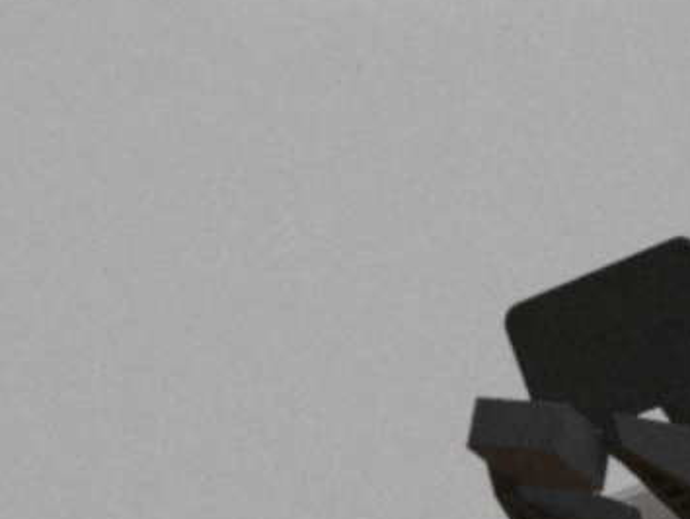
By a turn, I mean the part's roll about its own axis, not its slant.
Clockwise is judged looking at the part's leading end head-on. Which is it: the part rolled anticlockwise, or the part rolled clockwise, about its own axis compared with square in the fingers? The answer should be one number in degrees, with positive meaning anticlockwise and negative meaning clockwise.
-25

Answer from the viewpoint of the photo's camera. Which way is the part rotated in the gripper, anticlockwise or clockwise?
Clockwise

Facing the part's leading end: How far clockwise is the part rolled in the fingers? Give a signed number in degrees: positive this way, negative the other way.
25

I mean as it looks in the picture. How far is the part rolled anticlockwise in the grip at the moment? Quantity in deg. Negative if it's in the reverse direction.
-25
